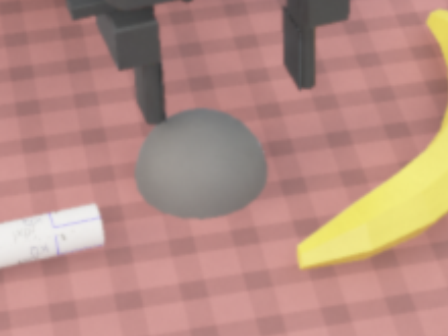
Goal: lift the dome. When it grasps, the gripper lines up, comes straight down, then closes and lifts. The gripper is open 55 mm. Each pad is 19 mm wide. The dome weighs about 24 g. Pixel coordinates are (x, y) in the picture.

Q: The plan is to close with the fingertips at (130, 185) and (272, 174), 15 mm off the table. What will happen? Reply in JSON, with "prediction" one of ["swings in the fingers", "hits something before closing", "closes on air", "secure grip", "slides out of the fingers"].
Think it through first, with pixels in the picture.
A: Way in: clear.
The fingers overlap it by 9 mm from their tips.
They meet a corner or a slope.
That's too steep for friction to hold.
Answer: {"prediction": "slides out of the fingers"}
